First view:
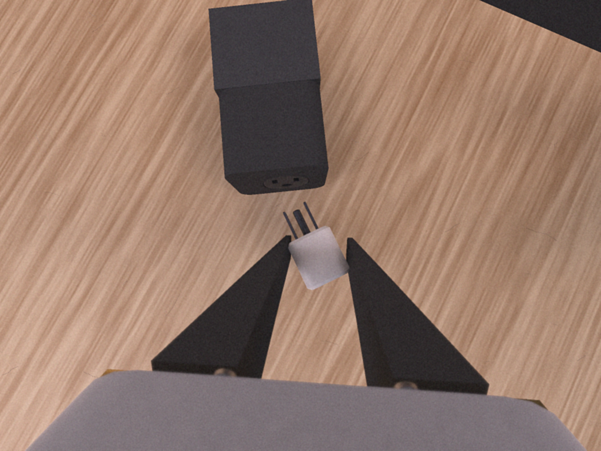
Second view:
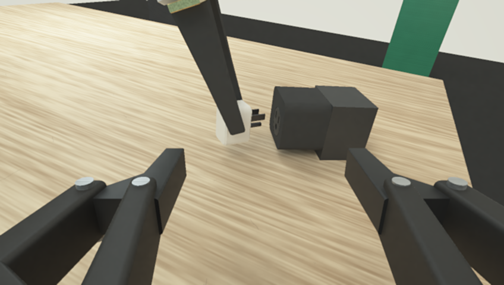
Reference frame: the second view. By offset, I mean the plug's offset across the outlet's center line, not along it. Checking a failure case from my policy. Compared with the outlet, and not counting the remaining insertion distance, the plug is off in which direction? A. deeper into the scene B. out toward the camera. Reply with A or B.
B
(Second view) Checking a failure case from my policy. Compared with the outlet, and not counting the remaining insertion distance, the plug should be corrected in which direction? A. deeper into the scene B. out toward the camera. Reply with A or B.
A
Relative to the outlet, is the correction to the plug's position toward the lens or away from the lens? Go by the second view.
Away from the lens
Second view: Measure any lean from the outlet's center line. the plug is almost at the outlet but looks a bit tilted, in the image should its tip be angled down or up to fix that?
its tip should be angled down.
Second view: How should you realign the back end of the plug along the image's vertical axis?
Tilt it up
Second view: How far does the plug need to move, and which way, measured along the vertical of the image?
2.6 mm toward the bottom
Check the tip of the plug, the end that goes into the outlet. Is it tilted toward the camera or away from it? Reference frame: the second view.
Away from it
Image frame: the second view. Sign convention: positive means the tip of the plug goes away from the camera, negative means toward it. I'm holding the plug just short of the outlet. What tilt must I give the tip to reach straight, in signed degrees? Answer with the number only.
-18
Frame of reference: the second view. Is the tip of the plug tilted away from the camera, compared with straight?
Yes
